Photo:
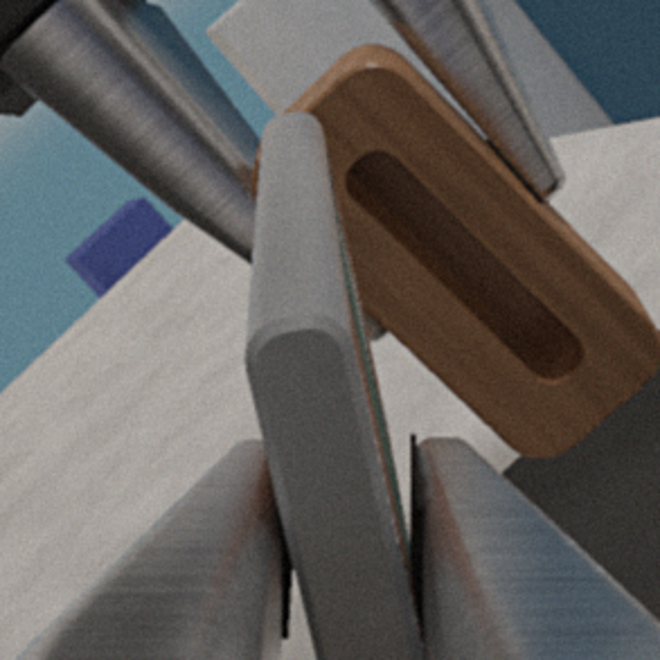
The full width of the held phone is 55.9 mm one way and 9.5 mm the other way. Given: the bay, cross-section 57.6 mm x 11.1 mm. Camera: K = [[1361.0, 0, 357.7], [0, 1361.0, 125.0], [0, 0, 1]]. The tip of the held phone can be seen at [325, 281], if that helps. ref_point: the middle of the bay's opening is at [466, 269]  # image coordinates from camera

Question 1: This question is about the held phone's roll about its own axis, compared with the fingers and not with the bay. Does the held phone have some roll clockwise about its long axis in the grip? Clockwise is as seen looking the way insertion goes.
no

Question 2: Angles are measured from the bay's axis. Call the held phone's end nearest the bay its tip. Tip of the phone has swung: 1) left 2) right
1
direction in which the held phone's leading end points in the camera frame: [-0.05, -0.19, 0.98]
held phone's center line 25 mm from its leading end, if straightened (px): [323, 342]
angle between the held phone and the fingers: 4°
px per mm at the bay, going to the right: 5.5
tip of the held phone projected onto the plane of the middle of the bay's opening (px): [328, 222]

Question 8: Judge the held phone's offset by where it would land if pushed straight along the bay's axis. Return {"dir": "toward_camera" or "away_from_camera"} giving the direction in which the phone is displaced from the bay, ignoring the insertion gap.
{"dir": "toward_camera"}

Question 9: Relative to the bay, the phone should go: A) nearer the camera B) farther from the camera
B
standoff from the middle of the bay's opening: 31 mm

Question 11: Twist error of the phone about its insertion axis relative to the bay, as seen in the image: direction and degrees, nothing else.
clockwise 32°

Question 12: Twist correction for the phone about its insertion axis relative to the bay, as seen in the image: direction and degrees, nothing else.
counterclockwise 32°

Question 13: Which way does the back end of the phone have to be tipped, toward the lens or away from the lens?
Away from the lens
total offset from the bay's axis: 27 mm
